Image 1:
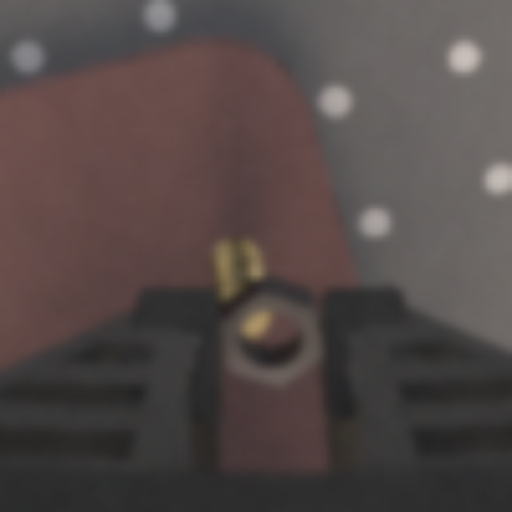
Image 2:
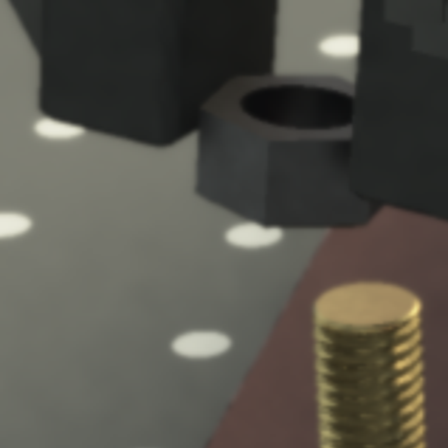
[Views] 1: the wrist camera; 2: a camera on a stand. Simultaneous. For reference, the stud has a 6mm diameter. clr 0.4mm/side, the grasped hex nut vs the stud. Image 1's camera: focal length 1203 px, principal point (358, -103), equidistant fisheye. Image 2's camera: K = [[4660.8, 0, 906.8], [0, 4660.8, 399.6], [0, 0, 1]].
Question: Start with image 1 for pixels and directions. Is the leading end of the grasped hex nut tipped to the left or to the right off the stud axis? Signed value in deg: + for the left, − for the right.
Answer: -4.9

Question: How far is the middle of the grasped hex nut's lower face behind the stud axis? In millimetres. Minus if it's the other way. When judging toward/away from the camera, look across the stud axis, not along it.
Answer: -2.4

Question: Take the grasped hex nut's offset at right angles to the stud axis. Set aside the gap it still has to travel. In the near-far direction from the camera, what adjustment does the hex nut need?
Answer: Move it farther from the camera.

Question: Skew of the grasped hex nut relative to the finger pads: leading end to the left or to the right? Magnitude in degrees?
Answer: 0.0°

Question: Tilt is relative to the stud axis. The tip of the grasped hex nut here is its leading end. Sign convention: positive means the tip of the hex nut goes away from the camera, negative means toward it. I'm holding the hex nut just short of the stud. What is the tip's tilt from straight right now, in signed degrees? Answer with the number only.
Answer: -3.9

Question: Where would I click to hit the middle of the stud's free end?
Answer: (244, 314)

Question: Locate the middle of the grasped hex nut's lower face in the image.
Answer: (271, 317)

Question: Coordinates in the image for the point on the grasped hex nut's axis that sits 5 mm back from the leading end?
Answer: (271, 340)

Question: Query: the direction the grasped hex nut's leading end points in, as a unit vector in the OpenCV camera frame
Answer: [-0.07, -0.15, 0.99]

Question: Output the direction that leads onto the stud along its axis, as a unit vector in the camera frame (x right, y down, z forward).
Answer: [-0.15, -0.07, 0.99]

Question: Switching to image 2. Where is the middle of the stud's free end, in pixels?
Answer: (366, 303)

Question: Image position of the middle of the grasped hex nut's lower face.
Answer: (297, 196)

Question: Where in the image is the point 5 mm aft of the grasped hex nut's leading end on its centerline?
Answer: (303, 108)

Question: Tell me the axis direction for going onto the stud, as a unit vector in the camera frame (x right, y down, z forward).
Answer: [-0.01, 0.90, 0.44]

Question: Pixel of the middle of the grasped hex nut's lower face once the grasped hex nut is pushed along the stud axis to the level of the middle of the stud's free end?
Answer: (303, 316)

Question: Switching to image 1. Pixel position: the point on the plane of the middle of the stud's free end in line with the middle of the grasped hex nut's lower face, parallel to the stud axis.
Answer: (265, 291)
